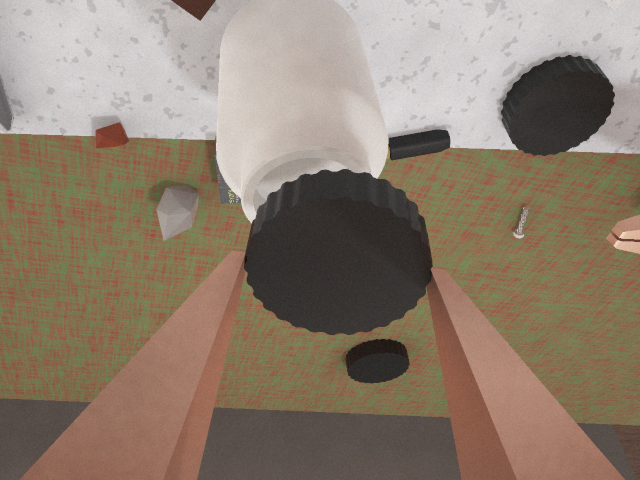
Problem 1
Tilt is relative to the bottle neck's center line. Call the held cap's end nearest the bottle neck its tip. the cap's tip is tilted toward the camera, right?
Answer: no
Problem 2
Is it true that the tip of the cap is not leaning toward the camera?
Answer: Yes
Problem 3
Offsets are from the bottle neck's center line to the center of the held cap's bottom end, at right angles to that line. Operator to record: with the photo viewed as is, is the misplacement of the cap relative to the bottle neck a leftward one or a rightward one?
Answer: Rightward
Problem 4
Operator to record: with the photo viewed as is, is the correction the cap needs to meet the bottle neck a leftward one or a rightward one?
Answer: Leftward
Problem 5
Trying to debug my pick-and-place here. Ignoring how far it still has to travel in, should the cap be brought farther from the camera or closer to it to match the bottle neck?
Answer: Farther
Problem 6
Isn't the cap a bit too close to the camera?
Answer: Yes
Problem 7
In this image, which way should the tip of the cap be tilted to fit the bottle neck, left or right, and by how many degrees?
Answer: Left, 7 degrees
